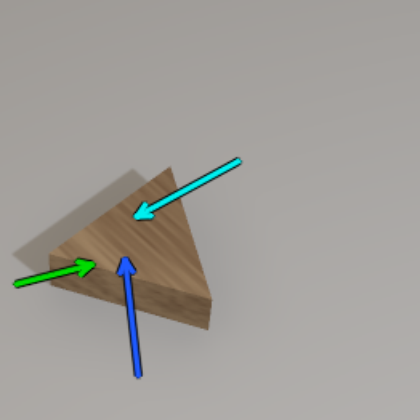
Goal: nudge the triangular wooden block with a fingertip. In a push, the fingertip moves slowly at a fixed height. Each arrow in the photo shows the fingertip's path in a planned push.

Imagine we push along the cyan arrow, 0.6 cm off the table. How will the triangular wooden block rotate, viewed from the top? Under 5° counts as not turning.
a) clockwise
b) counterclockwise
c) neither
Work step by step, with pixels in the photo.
The push goes from [238, 161] to [137, 216].
In the photo, it goes mostly left.
The center of mass is at [143, 254]. Projected to the push's height, it's at [142, 261].
The push's line passes above the center of mass.
Pushing left, above the center of mass, turns it counterclockwise.
Answer: b
